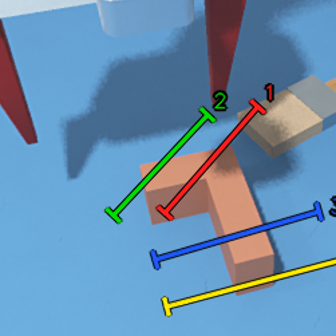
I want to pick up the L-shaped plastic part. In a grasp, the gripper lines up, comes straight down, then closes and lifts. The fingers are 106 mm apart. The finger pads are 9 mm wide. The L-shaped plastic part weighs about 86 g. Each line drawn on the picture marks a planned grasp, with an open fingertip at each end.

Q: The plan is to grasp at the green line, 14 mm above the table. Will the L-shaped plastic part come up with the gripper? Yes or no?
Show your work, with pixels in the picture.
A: Open fingertips: (113, 215) and (207, 114)
Way in: clear.
The fingers overlap it by 19 mm from their tips.
They only catch its edge, so the first finger pushes it aside.
Answer: No
